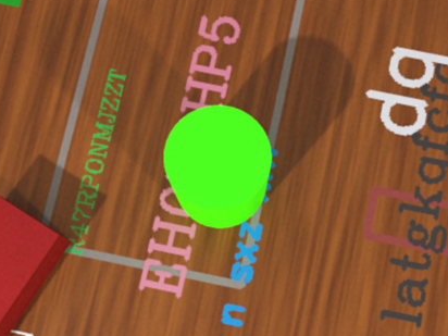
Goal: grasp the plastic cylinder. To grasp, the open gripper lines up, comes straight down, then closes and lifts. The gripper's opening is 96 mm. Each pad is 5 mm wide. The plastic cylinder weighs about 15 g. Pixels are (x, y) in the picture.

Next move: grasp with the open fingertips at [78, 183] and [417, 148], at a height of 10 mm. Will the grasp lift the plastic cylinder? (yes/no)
yes
